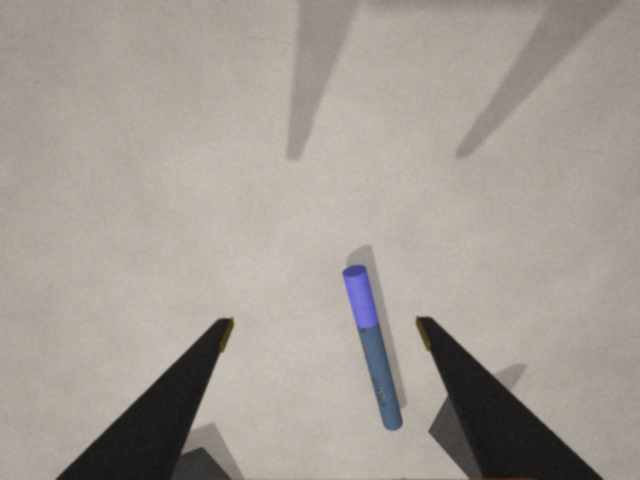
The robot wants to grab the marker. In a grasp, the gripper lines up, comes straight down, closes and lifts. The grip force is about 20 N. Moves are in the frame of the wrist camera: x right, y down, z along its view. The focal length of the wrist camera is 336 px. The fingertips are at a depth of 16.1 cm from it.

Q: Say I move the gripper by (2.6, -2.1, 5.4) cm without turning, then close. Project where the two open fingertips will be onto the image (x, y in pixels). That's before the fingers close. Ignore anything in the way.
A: (295, 267) and (431, 266)

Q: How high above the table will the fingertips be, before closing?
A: 1.1 cm

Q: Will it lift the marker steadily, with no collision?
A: No

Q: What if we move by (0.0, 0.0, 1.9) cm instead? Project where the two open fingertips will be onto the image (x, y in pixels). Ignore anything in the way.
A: (243, 312) and (405, 311)

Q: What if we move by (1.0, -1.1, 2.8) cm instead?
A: (264, 289) and (419, 288)
